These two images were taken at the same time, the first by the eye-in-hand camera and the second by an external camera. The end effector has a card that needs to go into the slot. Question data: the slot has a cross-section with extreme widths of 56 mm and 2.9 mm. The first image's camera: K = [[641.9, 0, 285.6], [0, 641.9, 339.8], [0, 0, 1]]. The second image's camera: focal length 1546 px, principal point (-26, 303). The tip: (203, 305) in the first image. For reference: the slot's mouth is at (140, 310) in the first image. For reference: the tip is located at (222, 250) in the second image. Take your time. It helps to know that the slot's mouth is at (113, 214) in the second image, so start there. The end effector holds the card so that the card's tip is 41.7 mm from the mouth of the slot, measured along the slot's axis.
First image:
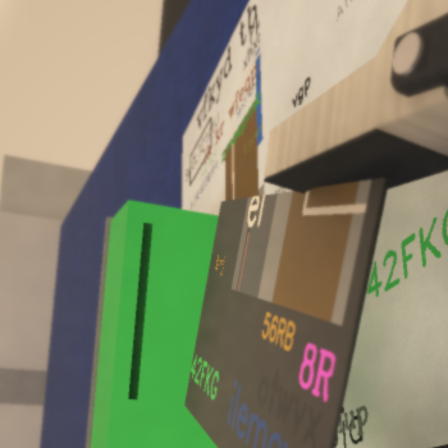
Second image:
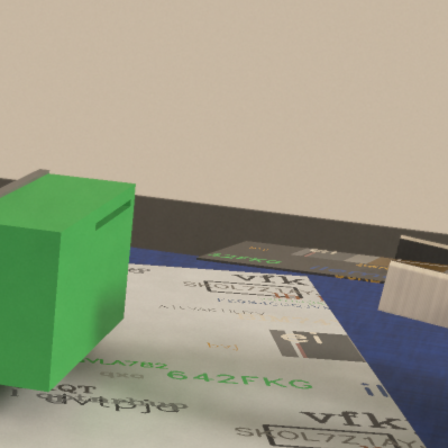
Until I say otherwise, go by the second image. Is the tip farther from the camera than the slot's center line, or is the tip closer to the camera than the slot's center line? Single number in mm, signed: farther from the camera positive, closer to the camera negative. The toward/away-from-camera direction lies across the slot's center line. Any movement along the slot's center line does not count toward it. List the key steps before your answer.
Tip at (222, 250), slot at (113, 214)
Gap along the axis ≈ 41.7 mm
Pushed straight in, it lands at (112, 236)
Its miss has a component of 1.1 px farther from the camera
Scale that way ≈ 0.58 px/mm
Offset = 1.1 / 0.58 = 1.9 mm
So: 1.9
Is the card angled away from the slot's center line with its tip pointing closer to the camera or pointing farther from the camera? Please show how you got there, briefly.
If it were straight, the card would be seen about 82° from end-on
It's seen about 71° from end-on
Its tail end leans 82 - 71 = 11° closer to the camera, so its tip points farther from the camera
So: Farther
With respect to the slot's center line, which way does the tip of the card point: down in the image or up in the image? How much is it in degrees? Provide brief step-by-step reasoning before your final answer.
Tip at (222, 250)
50 mm back along its center line: (356, 266)
If it were straight, that would be at (360, 267)
The difference has a component of 0.8 px up in the image
At about 2.81 px/mm, that's 0.8 / 2.81 = 0.3 mm
Its tail end leans asin(0.3 / 50) = 0° that way
So: 0 degrees
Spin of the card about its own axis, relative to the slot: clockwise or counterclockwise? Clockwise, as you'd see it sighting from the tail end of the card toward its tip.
Clockwise
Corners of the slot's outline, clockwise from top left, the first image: (143, 222), (152, 223), (137, 399), (128, 399)
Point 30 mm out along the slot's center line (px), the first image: (162, 305)
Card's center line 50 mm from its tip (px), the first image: (264, 334)
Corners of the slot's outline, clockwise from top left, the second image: (95, 223), (131, 199), (130, 206), (95, 231)
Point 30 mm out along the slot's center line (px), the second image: (192, 224)
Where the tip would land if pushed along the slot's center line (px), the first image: (166, 312)
